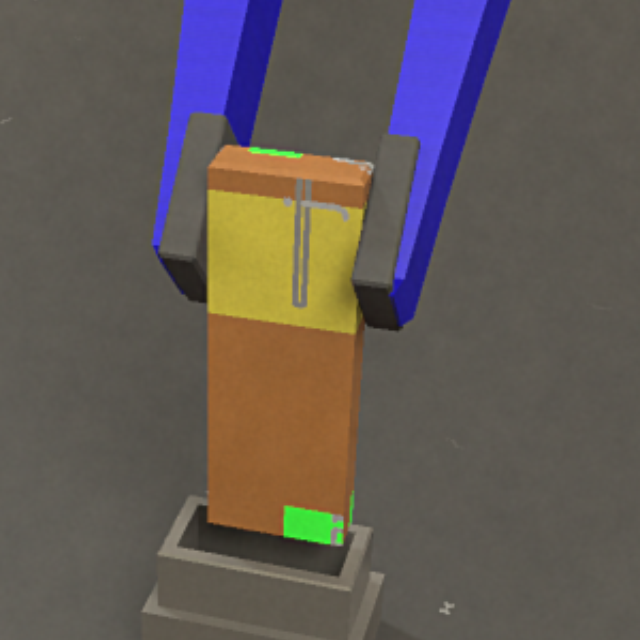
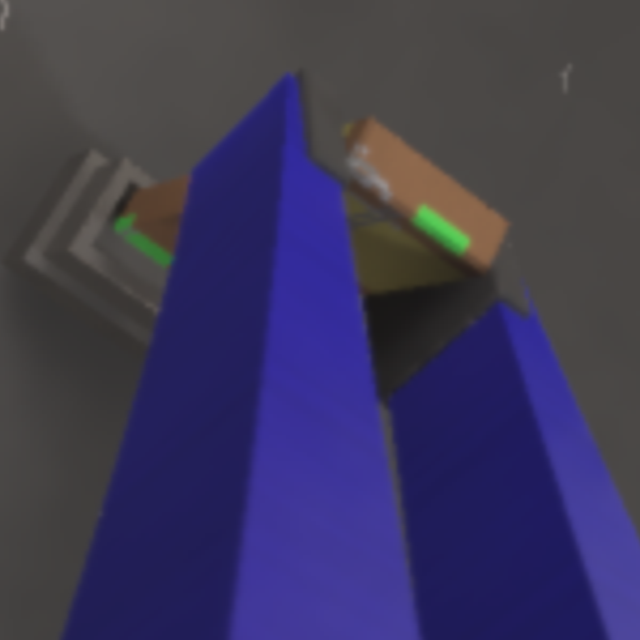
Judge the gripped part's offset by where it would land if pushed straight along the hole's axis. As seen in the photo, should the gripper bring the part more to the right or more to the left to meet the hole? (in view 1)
It should bring it more to the left.
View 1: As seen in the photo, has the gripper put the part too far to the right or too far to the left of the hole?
It has put it too far to the right.
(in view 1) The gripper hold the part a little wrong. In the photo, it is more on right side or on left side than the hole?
Right side
